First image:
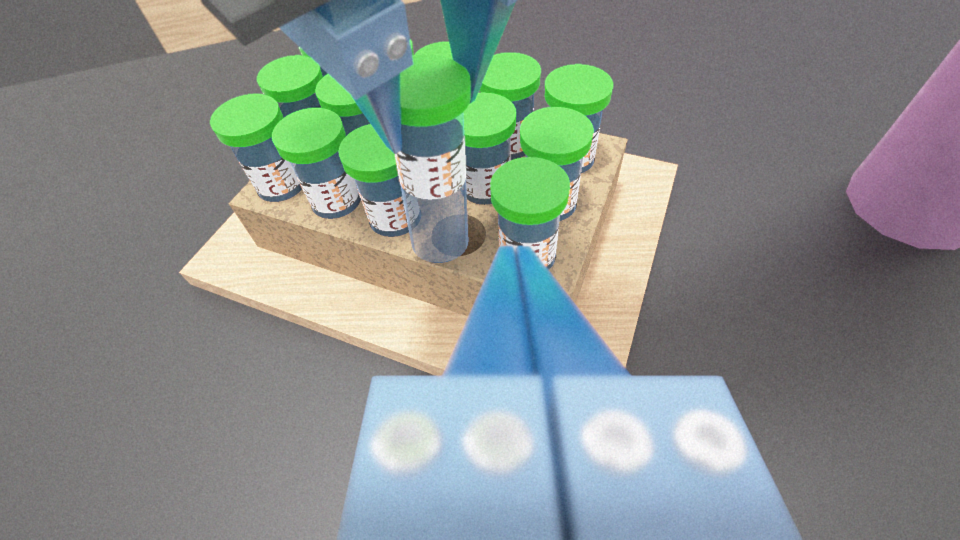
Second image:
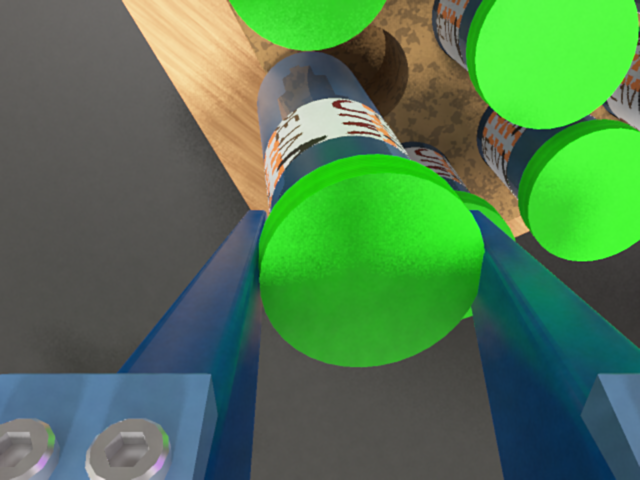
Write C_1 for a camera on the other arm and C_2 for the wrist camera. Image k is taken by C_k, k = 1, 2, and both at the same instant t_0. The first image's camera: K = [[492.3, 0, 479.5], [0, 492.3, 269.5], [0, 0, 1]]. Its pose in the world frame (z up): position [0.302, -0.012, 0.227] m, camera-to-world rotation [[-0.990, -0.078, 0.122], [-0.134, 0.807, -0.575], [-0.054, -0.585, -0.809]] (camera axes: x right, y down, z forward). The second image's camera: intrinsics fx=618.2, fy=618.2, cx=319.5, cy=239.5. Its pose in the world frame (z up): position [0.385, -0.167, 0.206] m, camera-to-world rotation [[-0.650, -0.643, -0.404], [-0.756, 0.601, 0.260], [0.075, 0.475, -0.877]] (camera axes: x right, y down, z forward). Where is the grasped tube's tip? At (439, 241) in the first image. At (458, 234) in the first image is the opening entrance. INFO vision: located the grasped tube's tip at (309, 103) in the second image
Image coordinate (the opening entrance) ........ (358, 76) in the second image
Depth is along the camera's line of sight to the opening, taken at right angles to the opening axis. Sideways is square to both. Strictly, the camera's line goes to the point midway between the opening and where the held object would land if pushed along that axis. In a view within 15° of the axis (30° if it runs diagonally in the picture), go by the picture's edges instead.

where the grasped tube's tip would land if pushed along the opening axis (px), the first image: (442, 254)
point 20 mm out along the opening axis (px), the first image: (454, 205)
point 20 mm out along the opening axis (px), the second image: (369, 97)
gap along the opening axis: 9.4 mm
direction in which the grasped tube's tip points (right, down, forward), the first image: [0.01, 0.60, 0.80]

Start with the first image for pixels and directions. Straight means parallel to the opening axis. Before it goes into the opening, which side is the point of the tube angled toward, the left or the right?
It's angled toward the left.

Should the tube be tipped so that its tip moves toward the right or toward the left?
Its tip should move toward the right.

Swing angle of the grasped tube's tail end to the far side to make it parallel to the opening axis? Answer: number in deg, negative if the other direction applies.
-1

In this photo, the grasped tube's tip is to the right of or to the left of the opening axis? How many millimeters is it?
left, 9.0 mm

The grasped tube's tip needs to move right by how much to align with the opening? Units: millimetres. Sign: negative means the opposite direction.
9.0
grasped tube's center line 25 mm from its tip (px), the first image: (435, 201)

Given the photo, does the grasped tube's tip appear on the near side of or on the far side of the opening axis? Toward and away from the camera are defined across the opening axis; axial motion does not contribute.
near side
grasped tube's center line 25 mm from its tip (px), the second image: (322, 138)
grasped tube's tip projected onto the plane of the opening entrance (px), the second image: (306, 93)
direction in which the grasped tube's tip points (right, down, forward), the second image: [-0.12, -0.49, 0.86]
